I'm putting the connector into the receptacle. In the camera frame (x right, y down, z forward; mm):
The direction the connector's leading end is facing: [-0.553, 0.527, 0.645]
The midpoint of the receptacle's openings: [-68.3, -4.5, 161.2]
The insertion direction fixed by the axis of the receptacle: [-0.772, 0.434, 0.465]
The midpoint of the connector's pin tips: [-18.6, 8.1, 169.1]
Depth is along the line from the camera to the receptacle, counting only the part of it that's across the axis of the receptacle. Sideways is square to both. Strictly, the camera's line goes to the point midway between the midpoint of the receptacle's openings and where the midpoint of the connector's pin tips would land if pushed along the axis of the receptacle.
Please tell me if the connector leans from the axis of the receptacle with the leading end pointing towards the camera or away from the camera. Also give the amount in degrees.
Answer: away, 12 degrees
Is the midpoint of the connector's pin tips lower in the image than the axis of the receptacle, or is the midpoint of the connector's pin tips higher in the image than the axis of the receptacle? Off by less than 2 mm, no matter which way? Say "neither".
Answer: lower
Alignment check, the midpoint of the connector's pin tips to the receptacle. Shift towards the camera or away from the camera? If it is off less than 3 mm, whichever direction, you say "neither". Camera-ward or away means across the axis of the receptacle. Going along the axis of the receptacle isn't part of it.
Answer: towards
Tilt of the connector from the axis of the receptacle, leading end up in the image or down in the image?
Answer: down
